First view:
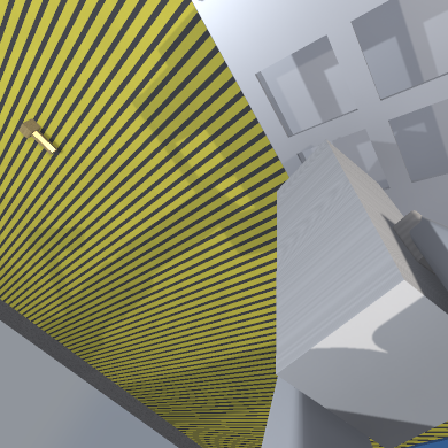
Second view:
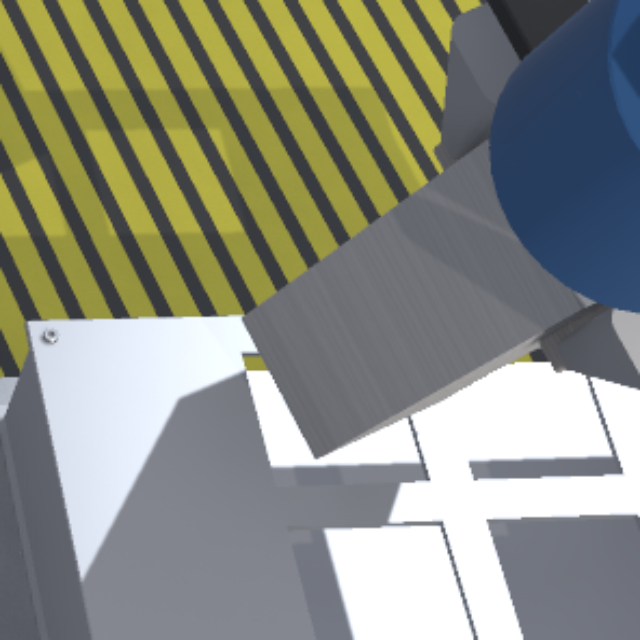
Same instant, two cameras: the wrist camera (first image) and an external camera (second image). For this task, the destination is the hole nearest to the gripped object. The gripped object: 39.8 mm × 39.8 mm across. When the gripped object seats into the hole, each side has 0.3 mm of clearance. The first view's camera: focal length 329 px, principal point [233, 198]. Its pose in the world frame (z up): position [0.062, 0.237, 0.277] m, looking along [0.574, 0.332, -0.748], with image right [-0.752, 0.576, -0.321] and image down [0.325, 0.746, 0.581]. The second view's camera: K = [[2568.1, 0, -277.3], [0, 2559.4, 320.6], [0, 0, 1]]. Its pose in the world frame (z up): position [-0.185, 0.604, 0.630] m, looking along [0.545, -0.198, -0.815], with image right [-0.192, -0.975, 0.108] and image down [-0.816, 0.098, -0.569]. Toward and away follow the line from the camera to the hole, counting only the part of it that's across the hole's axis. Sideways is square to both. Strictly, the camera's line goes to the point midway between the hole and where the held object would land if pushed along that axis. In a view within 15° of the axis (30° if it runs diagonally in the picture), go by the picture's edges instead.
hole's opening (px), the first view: [342, 170]
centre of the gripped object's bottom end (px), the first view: [326, 187]
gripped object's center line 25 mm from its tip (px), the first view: [333, 205]
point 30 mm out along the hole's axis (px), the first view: [338, 200]
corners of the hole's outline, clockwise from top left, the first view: [296, 153], [365, 128], [390, 188], [323, 205]
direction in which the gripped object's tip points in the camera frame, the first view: [0.12, -0.40, 0.91]
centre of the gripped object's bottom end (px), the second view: [341, 360]
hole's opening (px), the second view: [334, 416]
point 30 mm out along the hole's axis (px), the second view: [371, 350]
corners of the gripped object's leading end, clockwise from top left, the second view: [240, 318], [366, 263], [440, 401], [315, 460]
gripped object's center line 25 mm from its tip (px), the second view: [388, 330]
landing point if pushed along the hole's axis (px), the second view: [326, 388]
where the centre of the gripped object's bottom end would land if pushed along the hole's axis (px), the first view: [328, 175]

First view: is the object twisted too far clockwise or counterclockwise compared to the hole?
counterclockwise

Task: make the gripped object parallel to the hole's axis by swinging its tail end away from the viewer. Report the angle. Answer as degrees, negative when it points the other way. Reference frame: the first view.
14

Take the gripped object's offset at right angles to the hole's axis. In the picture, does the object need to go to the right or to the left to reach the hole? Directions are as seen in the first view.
It needs to go to the right.

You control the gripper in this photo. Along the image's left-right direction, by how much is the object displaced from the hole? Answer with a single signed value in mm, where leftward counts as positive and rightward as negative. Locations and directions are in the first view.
+7.3 mm

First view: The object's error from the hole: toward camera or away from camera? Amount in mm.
Away from camera, 4.4 mm.

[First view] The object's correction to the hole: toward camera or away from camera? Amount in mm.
Toward camera, 4.4 mm.

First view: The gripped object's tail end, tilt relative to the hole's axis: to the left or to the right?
right

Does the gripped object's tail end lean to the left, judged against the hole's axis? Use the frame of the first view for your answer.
no

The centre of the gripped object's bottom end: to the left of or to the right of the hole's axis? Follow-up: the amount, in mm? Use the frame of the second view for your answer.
5.3 mm left

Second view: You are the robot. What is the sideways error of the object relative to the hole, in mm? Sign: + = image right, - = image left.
-5.3 mm
